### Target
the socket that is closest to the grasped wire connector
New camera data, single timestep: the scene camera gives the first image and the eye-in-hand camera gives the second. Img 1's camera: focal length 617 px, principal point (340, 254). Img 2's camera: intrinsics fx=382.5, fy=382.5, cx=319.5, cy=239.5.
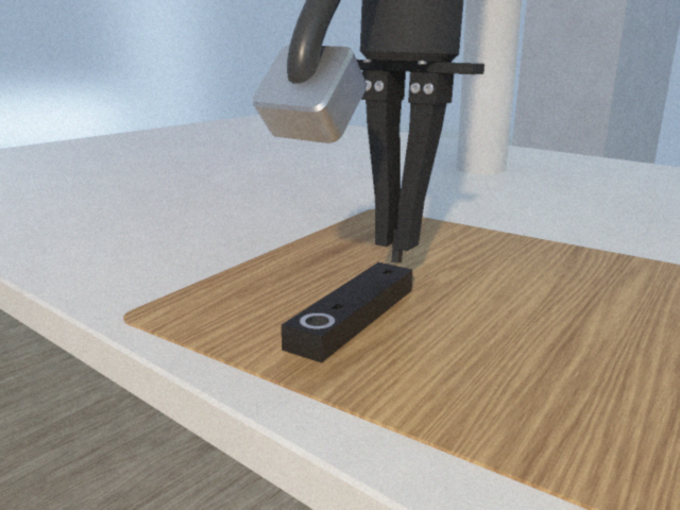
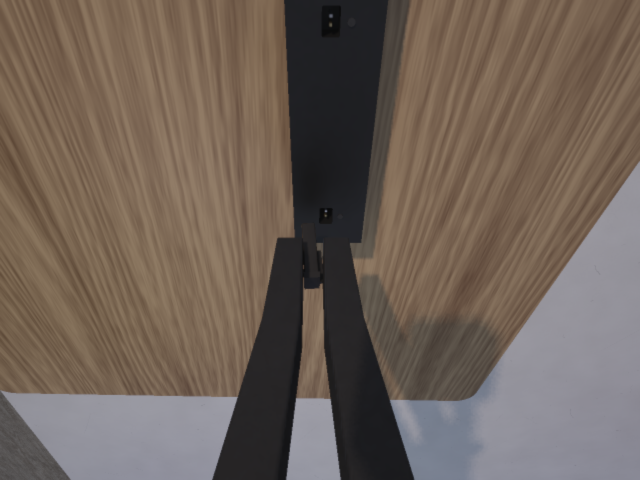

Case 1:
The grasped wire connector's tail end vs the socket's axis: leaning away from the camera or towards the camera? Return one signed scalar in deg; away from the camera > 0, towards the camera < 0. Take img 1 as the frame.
17
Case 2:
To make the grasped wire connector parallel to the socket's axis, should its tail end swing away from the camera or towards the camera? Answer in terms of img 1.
Towards
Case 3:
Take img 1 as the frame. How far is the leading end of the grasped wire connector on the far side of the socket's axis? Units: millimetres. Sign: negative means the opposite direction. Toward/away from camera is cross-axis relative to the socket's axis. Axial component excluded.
-3.8
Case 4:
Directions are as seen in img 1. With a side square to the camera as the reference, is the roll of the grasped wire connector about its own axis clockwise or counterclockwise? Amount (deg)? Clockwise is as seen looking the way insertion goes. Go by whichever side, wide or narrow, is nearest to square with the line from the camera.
Can't tell exactly from this view: probably between 53 degrees clockwise and 7 degrees clockwise. I'd look again from closer, or from another side.
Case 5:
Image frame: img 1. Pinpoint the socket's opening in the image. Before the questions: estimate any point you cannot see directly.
(387, 272)
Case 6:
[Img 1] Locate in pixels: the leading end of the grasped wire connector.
(396, 262)
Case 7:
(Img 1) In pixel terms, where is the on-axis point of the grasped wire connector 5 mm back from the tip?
(397, 254)
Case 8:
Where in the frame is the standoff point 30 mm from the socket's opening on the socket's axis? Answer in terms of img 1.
(389, 227)
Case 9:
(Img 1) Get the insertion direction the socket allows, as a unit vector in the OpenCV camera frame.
[-0.01, 0.94, 0.34]
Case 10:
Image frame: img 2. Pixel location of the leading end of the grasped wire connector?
(308, 228)
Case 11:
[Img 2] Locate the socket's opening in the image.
(325, 216)
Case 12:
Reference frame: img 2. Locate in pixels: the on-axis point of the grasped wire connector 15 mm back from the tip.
(310, 266)
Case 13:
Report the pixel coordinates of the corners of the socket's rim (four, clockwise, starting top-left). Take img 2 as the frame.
(319, 208), (332, 208), (332, 223), (319, 223)
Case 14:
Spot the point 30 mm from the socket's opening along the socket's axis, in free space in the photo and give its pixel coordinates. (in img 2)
(328, 276)
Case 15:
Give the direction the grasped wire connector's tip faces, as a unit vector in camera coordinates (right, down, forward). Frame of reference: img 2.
[-0.07, -0.85, 0.52]
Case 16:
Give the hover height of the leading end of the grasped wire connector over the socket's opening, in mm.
8.2
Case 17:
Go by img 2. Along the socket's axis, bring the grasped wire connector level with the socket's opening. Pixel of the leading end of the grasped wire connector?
(308, 213)
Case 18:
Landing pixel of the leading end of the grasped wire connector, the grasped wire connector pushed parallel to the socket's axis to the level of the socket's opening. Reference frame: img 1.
(395, 274)
